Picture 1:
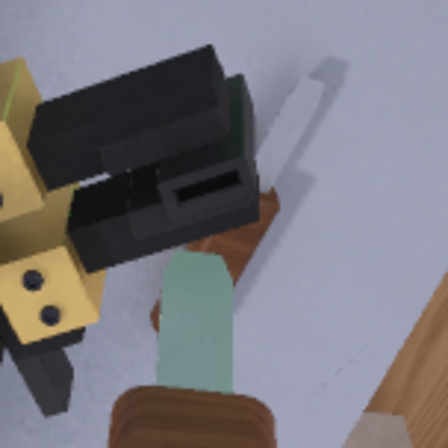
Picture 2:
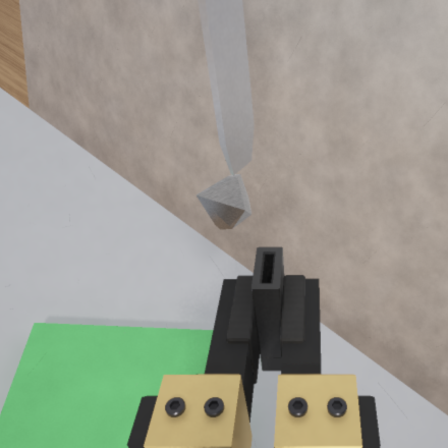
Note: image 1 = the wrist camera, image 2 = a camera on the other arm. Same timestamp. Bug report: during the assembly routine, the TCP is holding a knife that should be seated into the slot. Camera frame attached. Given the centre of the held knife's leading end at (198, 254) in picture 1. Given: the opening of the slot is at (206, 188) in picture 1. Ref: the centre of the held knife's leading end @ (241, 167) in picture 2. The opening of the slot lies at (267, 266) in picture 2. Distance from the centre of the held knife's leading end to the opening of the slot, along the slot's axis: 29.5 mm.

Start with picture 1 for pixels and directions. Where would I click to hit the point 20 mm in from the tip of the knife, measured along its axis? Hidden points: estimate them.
(196, 323)
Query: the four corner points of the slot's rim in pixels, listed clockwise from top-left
(173, 192), (235, 171), (240, 184), (178, 204)
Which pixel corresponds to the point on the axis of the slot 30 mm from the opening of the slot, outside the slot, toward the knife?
(204, 277)
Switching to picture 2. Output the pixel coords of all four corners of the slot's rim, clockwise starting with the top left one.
(264, 252), (273, 252), (271, 282), (261, 282)
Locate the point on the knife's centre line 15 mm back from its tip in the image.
(233, 100)
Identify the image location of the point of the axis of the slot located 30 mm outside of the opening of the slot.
(258, 166)
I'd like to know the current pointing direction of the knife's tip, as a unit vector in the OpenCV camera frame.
[0.02, 0.76, 0.66]
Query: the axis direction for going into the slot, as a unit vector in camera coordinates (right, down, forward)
[0.02, 0.76, 0.65]
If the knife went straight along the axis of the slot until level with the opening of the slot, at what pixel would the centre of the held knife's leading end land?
(253, 266)
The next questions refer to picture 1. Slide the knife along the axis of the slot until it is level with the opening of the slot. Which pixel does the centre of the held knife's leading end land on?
(201, 168)
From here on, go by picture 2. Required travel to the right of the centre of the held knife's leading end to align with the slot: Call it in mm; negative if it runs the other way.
4
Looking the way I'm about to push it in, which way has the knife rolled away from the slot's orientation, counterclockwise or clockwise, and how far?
Clockwise, 26°.
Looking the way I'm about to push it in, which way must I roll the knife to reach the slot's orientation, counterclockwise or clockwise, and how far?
Counterclockwise, 26°.
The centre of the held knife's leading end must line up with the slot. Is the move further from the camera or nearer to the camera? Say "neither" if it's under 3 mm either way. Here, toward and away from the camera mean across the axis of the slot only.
neither
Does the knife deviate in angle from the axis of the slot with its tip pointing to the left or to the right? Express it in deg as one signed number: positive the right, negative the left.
0
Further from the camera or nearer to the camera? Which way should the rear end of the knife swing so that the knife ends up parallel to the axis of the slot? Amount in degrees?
0°
